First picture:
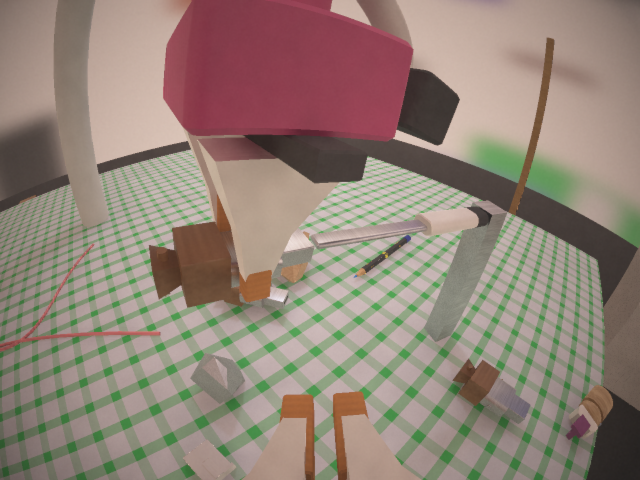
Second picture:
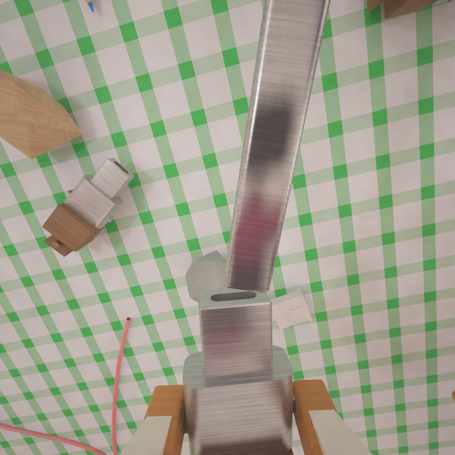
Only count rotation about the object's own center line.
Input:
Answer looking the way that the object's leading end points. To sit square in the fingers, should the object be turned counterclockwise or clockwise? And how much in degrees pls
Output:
5 degrees counterclockwise
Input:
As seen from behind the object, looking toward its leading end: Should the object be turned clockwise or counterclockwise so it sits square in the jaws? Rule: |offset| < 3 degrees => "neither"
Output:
counterclockwise
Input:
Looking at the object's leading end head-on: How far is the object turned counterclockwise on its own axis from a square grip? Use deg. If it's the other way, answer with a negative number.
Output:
5
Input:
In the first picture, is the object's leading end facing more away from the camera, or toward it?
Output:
away
